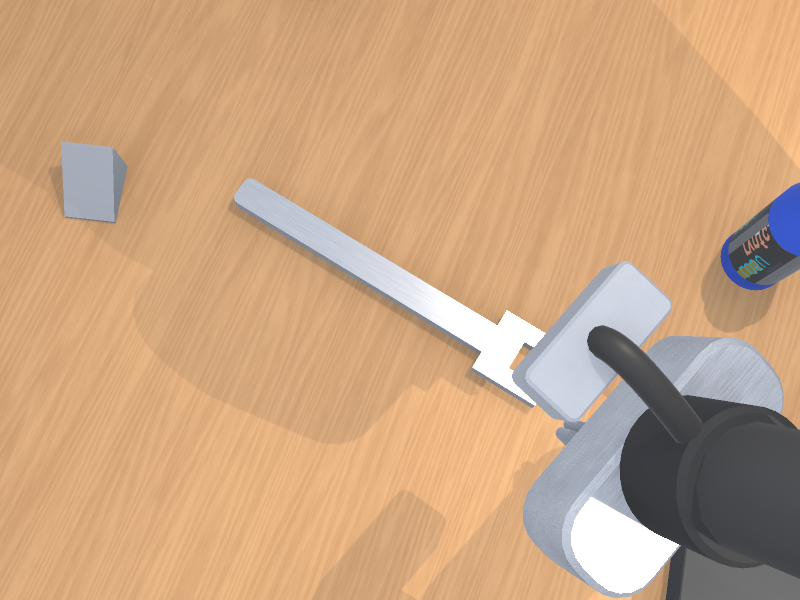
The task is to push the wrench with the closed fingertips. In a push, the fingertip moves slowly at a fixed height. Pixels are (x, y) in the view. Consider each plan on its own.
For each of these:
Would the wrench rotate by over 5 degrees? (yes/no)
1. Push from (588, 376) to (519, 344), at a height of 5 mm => no
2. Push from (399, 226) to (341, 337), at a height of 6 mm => yes
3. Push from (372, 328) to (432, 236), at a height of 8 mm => yes
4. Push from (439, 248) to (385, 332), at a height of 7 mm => yes
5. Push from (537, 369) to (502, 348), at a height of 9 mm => no
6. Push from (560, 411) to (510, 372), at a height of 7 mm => no
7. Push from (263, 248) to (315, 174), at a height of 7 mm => yes
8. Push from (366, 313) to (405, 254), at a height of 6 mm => yes
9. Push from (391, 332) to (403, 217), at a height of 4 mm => yes
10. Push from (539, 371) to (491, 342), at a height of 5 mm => no
